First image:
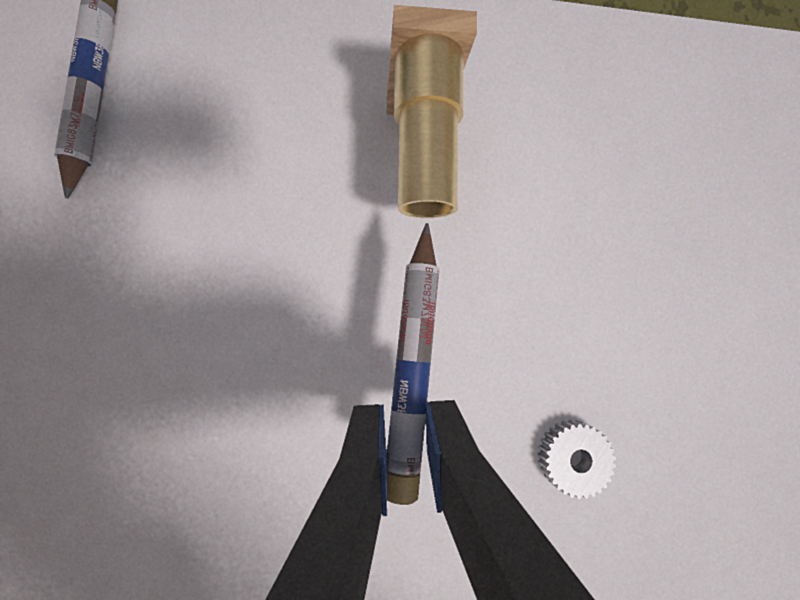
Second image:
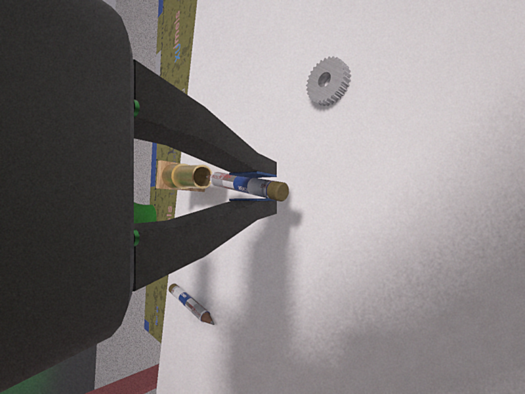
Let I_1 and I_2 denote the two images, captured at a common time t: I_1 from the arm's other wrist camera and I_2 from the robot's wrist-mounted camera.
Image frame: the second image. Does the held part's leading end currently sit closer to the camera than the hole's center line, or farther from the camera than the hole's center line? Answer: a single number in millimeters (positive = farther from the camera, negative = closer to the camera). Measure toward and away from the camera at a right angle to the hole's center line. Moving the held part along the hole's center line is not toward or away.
1.4

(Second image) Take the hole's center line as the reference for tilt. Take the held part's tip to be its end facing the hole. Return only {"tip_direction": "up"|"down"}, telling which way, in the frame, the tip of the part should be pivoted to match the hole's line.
{"tip_direction": "down"}

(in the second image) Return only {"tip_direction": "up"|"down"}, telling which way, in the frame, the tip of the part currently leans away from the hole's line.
{"tip_direction": "up"}

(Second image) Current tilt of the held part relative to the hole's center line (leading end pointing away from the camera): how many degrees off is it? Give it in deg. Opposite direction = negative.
3
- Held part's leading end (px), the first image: [427, 223]
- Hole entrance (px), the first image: [427, 210]
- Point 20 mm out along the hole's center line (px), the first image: [427, 263]
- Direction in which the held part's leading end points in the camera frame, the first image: [0.10, -0.99, 0.13]
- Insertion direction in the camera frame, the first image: [0.01, -1.00, 0.08]
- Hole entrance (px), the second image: [202, 176]
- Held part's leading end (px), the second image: [206, 176]
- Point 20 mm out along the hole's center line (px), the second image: [215, 176]
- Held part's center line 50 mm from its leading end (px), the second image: [239, 183]
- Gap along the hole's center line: 4.8 mm
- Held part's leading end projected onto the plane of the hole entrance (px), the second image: [204, 176]
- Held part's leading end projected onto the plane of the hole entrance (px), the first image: [427, 211]

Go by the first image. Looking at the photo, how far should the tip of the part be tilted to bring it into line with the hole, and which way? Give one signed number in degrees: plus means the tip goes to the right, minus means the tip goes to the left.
-5°

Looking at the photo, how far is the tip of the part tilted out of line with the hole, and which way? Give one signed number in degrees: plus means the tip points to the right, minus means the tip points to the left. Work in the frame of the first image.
5°
